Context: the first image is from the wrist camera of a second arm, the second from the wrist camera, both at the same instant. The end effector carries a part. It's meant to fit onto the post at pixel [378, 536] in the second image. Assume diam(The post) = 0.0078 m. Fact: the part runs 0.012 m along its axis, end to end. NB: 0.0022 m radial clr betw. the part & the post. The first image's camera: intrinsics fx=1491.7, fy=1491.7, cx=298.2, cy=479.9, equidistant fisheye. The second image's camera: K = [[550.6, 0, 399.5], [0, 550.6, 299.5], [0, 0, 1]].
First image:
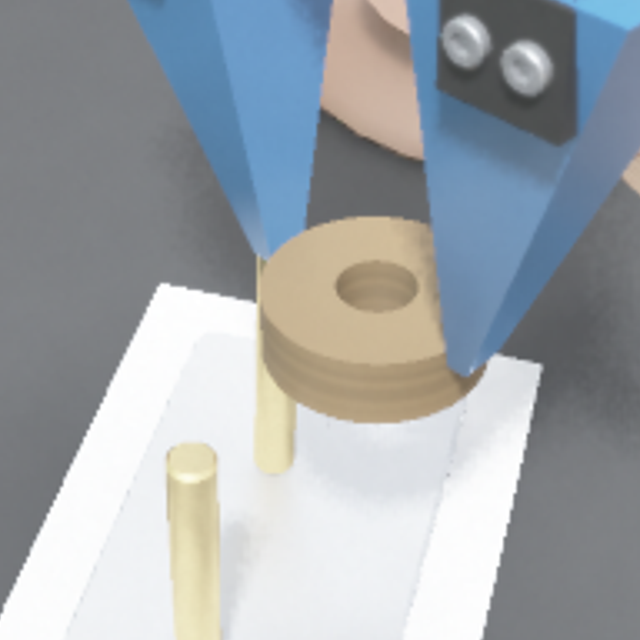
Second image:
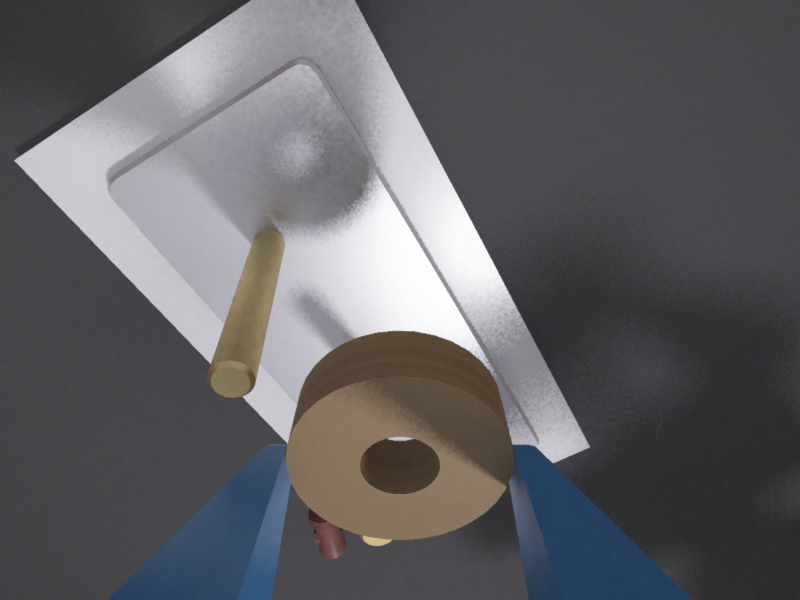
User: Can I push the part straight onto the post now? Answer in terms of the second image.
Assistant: Not yet. Tilt the part's rear end 4.9 degrees right, pivoting on its leading end. Shift the part 6.0 mm left and 34.3 mm farther from the camera. Then guide it straight on.

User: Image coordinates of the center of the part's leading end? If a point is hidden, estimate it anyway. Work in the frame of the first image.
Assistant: [375, 346]

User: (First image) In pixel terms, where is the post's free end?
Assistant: [191, 457]

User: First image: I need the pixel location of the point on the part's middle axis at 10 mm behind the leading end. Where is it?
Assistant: [376, 295]

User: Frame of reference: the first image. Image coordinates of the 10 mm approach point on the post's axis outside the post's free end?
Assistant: [189, 410]

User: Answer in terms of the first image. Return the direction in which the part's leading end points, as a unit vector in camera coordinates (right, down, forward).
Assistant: [0.02, 0.69, 0.72]

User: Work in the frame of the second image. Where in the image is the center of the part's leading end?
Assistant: [399, 414]

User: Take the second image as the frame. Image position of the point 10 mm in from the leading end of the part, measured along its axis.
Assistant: [399, 457]

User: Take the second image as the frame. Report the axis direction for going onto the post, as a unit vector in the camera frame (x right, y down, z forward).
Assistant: [-0.09, -0.51, 0.86]

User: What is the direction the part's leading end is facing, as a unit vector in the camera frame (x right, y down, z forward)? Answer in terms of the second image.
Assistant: [0.00, -0.50, 0.87]

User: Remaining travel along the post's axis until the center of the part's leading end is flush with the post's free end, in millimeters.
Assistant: 1.7 mm

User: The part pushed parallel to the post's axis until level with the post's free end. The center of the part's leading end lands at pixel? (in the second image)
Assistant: [399, 407]

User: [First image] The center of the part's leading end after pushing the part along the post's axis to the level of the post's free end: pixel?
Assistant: [375, 353]

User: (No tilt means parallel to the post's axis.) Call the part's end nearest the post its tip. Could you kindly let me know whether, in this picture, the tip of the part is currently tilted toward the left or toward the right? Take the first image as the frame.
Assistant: The tip is tilted toward the right.

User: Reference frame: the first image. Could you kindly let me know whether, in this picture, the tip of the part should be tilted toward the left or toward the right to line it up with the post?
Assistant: The tip should be tilted toward the left.

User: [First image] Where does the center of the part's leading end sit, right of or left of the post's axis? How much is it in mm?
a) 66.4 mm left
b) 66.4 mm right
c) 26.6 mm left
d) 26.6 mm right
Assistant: d

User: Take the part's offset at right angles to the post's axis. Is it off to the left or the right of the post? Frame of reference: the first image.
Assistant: right
